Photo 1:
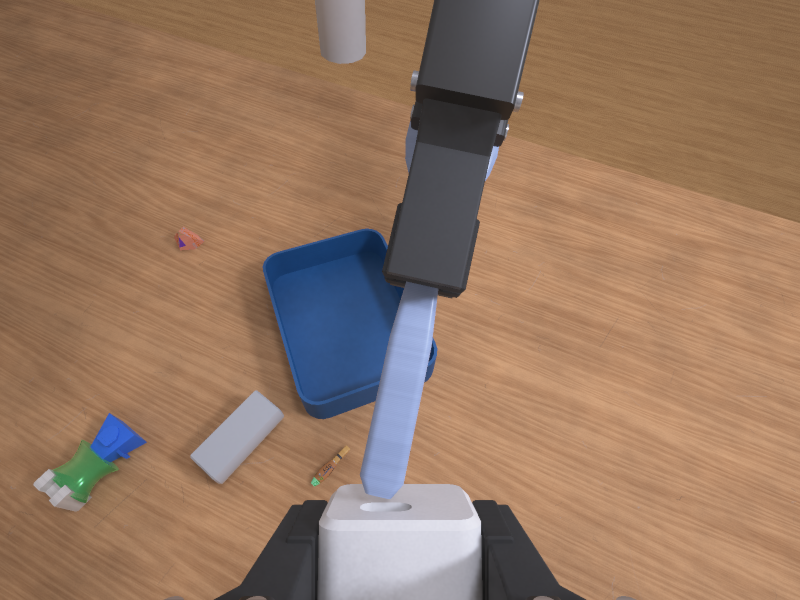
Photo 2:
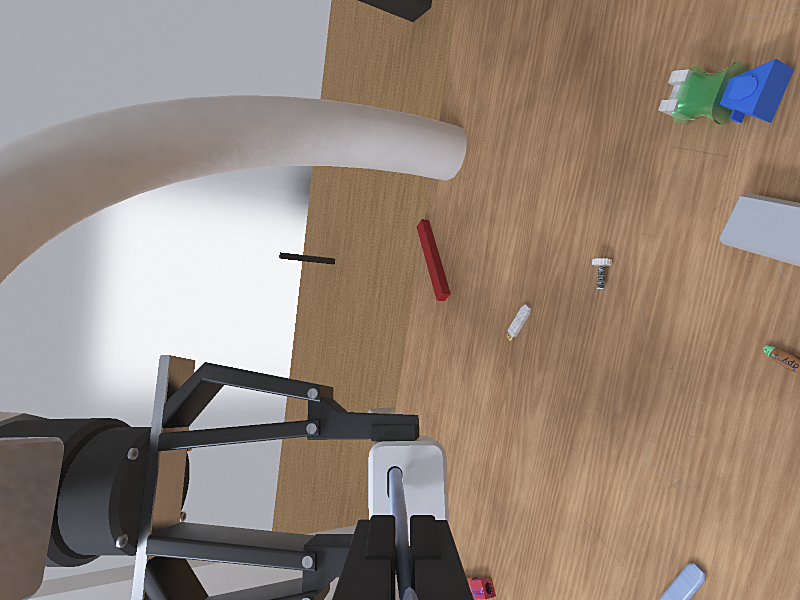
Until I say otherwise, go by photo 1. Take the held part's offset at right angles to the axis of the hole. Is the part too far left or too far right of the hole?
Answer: left

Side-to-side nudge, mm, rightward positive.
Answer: 2 mm

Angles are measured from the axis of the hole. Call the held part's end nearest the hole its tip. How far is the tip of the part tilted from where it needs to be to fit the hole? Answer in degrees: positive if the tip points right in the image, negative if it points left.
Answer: -12°

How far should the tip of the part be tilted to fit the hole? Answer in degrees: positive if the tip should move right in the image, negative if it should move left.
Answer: +12°
